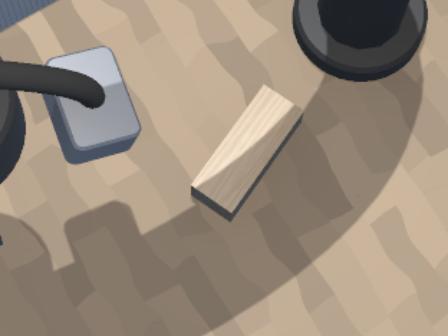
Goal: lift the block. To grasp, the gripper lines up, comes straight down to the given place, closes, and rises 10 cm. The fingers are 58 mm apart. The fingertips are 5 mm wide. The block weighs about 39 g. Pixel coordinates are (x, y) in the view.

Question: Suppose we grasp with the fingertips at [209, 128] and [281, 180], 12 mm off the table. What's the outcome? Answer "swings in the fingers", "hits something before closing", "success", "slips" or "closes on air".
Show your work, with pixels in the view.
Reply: Way in: clear.
The fingers overlap it by 13 mm from their tips.
Width at the pads: 30 mm
Once gripped, the pads press on it head-on.
Weight: about 39 g
Center of mass: [247, 153], 1 mm horizontally from the middle of where it's gripped
The pads can hold that.
Answer: success
